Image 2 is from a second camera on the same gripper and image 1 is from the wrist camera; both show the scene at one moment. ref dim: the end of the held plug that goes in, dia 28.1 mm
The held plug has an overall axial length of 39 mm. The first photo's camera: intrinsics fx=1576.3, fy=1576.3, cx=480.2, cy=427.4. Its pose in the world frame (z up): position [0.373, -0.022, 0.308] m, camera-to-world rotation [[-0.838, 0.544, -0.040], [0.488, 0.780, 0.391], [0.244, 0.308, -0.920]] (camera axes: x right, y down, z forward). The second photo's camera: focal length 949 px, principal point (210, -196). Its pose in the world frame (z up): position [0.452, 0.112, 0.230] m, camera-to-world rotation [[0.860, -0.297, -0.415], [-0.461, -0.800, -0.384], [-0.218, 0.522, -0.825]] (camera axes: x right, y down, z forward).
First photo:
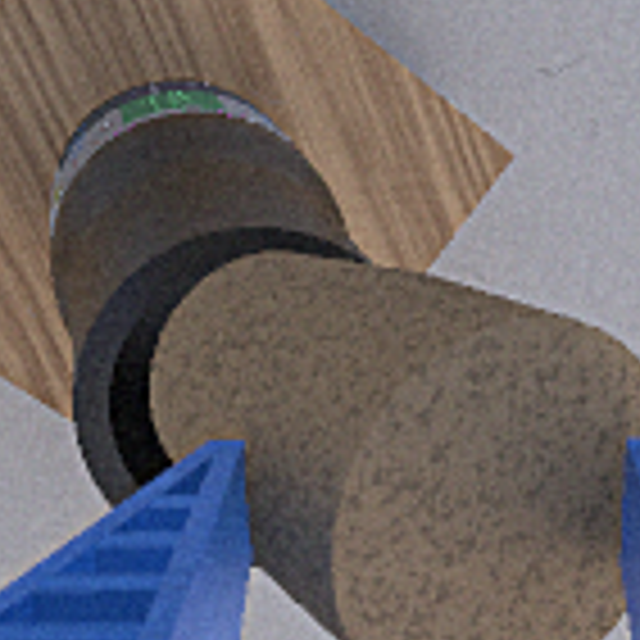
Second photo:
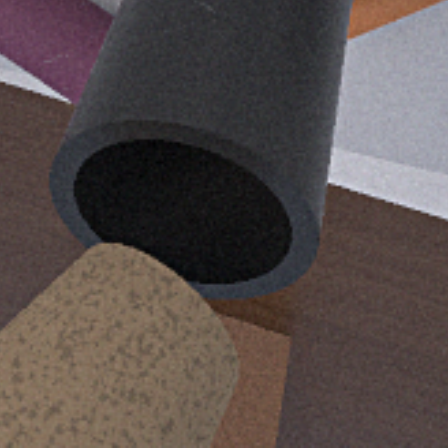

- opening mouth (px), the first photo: (256, 402)
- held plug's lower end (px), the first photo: (268, 376)
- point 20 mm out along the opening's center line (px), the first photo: (282, 470)
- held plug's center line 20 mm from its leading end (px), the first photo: (380, 440)
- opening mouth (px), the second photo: (180, 215)
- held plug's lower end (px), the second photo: (157, 319)
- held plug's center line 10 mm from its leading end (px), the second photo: (106, 391)
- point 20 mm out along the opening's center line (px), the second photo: (135, 377)
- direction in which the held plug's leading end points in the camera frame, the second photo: [0.53, -0.42, 0.73]
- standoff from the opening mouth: 10 mm
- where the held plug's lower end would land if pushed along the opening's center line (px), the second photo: (178, 241)
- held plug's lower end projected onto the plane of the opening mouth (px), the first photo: (255, 347)
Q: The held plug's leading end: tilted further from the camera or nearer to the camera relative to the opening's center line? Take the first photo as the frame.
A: nearer
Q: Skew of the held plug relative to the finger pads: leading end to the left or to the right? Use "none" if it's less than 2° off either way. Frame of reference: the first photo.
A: left
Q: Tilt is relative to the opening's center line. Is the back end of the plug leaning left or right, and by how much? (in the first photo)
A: Right, 18°
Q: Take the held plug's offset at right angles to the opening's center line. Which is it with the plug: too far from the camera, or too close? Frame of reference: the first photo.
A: Too close to the camera, 5 mm.
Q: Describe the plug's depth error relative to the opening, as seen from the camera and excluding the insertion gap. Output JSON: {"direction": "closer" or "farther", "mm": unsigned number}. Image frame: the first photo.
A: {"direction": "closer", "mm": 5}
